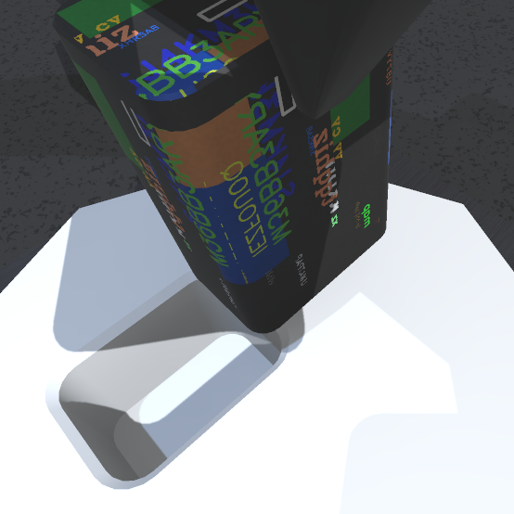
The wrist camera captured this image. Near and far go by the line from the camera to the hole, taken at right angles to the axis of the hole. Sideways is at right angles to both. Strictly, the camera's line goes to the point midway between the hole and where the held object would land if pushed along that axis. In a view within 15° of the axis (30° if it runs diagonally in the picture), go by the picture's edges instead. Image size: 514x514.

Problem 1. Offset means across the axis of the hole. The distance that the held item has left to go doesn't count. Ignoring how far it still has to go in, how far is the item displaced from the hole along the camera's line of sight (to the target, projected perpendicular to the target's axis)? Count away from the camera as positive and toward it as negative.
+11.7 mm
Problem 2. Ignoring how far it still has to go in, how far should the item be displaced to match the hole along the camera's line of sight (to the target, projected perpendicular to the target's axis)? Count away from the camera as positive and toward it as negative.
-11.7 mm
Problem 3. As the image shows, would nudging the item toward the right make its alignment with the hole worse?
Yes
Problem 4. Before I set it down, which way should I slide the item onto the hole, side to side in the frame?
Left
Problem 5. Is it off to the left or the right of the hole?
right
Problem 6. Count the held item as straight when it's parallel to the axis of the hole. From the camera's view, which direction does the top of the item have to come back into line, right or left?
Right
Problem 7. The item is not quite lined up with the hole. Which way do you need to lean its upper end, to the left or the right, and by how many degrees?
To the right, 3°
